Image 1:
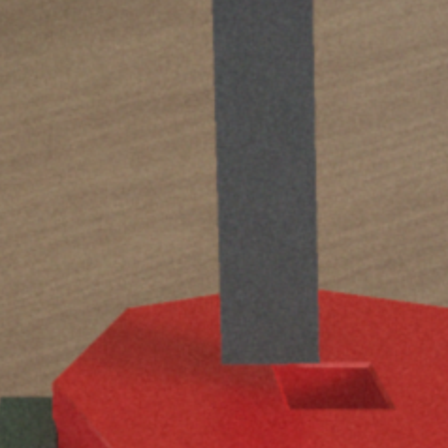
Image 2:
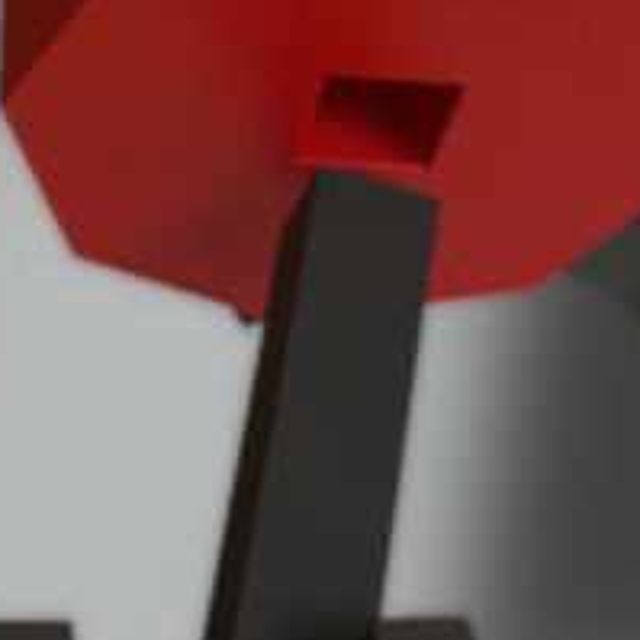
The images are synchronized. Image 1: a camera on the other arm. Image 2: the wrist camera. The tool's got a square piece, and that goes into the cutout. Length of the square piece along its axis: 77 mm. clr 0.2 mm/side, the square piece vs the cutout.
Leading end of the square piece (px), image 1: (269, 353)
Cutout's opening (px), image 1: (330, 384)
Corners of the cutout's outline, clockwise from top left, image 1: (275, 364), (368, 364), (391, 407), (290, 407)
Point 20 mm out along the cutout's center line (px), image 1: (346, 162)
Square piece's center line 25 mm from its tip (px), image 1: (262, 61)
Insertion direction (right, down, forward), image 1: [0.00, 0.95, 0.30]
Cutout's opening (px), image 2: (376, 125)
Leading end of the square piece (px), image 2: (359, 213)
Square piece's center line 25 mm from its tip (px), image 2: (302, 549)
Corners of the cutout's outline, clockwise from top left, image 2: (326, 79), (459, 88), (424, 169), (297, 161)
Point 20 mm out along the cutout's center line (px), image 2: (405, 392)
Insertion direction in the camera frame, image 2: [0.06, -0.82, 0.56]
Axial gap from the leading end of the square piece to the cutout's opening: 3 mm
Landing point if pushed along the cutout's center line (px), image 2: (355, 177)
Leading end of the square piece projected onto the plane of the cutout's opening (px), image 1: (267, 384)

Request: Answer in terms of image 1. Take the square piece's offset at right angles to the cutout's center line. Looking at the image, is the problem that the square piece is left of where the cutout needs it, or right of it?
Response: It's left of it.

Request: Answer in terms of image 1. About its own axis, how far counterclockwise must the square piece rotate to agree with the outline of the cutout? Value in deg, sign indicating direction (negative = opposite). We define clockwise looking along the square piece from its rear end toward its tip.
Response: 7

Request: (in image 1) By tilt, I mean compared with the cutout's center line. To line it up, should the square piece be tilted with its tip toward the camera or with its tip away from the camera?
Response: Tilt it 11° with its tip away from the camera.

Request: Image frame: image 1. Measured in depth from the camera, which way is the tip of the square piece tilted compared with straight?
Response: Toward the camera

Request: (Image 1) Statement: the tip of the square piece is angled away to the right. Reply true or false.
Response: true

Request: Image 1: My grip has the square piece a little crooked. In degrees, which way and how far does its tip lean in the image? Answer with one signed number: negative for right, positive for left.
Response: -4°
